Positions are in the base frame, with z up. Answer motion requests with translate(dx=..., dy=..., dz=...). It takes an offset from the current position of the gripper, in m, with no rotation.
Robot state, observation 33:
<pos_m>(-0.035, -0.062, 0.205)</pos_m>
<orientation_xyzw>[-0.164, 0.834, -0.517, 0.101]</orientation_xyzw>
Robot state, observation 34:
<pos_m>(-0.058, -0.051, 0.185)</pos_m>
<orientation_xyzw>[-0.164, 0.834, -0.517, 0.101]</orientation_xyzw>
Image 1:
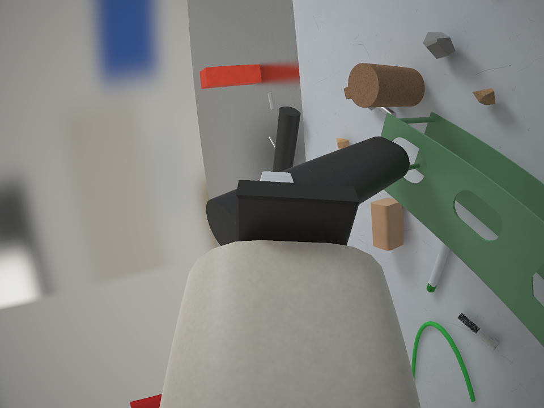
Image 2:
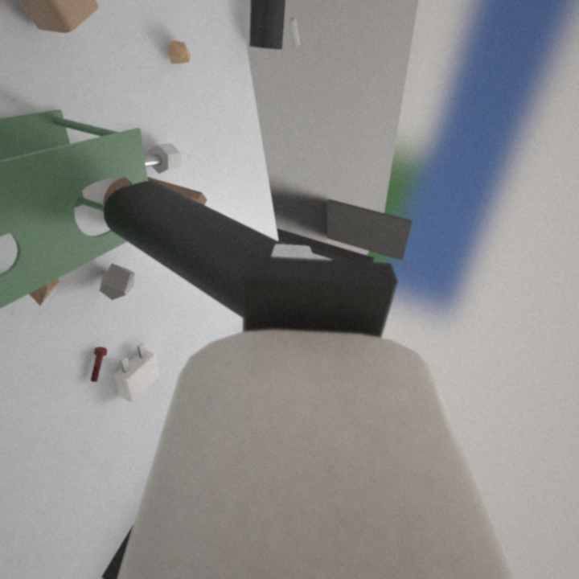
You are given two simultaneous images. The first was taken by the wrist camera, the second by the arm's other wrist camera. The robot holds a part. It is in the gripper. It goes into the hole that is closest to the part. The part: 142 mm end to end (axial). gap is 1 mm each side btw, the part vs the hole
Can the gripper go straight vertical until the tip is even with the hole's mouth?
translate(dx=0.000, dy=0.000, dz=-0.015)
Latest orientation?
[-0.164, 0.834, -0.517, 0.101]
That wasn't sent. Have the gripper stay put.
translate(dx=0.000, dy=0.000, dz=0.000)
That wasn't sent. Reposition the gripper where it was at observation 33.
translate(dx=0.023, dy=-0.011, dz=0.020)
